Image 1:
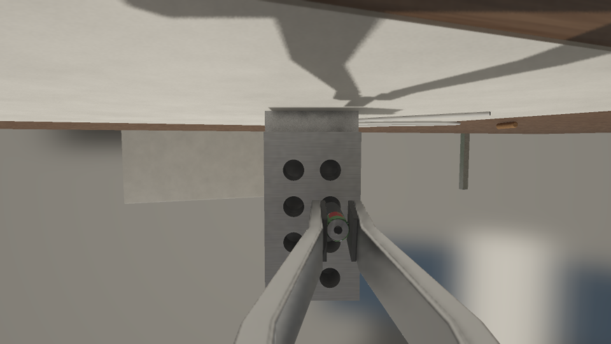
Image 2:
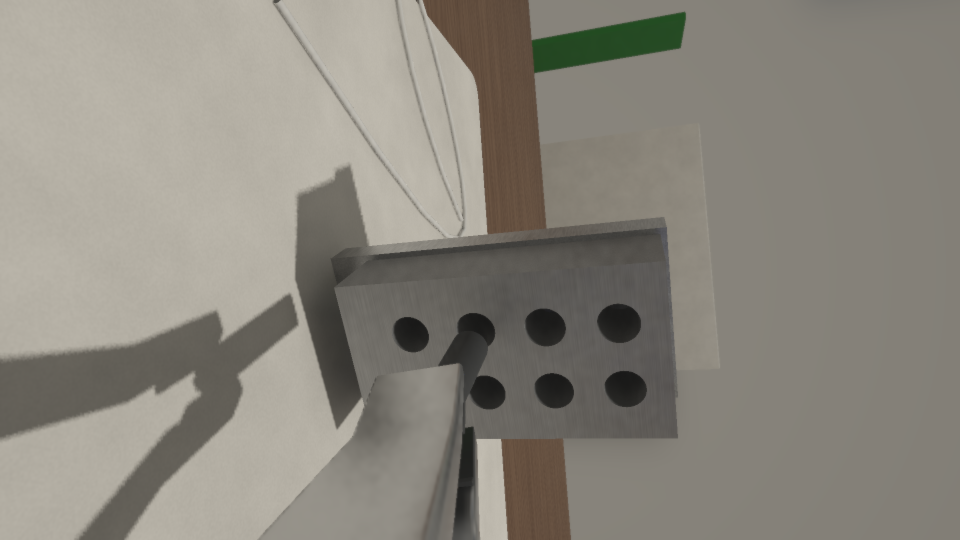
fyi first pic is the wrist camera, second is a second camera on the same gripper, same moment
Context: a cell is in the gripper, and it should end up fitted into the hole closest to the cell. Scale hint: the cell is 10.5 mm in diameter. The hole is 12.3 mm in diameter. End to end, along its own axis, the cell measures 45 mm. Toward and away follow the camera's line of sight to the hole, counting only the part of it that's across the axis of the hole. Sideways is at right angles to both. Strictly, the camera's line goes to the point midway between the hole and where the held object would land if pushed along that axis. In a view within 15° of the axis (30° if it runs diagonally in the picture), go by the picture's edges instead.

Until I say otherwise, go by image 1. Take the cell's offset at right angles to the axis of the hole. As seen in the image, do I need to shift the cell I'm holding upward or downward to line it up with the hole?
upward
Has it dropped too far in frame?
Yes
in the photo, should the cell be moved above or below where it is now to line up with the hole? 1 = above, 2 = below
1
